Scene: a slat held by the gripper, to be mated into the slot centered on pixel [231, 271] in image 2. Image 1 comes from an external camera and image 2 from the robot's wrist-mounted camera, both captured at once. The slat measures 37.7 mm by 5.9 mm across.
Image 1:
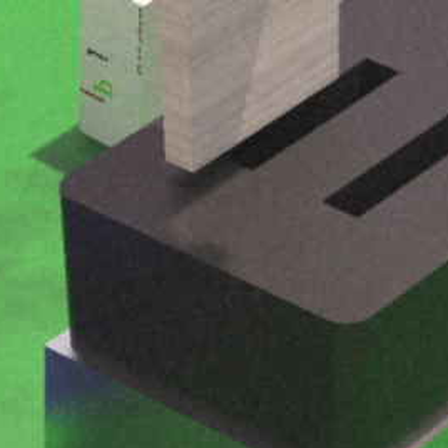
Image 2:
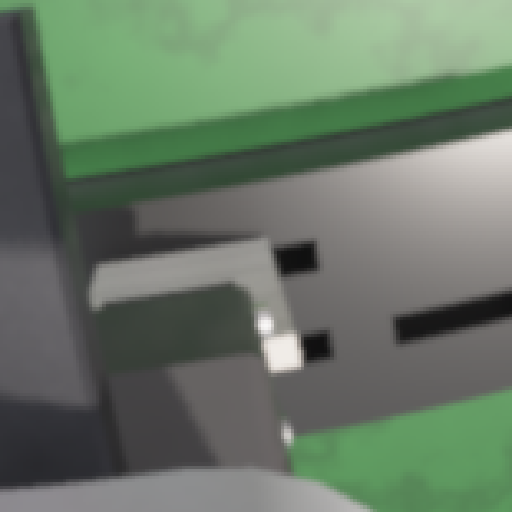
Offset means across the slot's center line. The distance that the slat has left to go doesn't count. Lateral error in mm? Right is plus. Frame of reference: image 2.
-10.3 mm
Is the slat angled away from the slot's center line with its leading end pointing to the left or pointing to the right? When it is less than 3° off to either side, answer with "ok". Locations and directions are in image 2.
ok
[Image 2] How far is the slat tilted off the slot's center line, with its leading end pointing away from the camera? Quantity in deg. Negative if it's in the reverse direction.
0
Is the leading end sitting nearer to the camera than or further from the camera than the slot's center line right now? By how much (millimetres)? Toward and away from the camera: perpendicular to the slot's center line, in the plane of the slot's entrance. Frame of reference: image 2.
Nearer, 3.2 mm
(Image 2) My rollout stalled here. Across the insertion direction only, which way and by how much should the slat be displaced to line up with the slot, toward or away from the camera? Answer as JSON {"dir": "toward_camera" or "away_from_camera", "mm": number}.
{"dir": "away_from_camera", "mm": 3.2}
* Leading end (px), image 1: (253,118)
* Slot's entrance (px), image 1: (310,113)
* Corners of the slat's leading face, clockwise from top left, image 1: (165,161), (311,66), (338,78), (192,173)
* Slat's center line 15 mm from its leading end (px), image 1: (251,41)
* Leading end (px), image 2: (184,264)
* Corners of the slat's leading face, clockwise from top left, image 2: (97,265), (266,237), (270,262), (102,289)
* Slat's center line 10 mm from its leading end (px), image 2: (184,278)
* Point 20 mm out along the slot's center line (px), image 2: (236,300)
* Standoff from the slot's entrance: 2.2 mm
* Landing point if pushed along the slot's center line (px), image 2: (184,261)
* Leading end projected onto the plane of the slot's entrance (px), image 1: (254,129)
